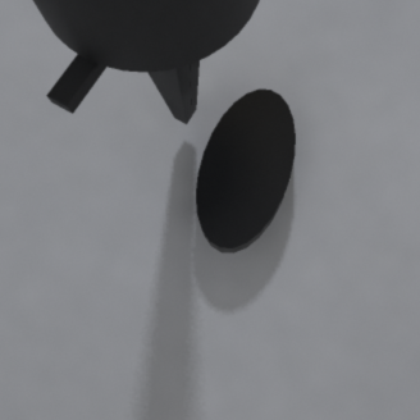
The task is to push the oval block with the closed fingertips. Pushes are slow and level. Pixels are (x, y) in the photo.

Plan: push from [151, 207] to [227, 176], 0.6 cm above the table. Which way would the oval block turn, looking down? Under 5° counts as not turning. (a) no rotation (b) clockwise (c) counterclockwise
a
